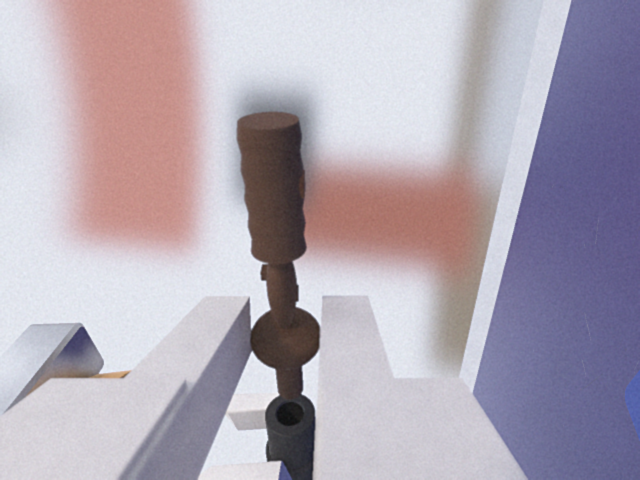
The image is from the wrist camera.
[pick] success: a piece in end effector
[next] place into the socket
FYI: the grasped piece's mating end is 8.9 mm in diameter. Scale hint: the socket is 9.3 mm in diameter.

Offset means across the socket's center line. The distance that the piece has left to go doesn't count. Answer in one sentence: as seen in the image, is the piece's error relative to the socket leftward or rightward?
Its error is rightward.
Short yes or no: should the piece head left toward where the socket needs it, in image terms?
Yes
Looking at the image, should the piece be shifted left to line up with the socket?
Yes
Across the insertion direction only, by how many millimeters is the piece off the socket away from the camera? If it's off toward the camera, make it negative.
+4 mm
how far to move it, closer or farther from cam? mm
closer, 4 mm
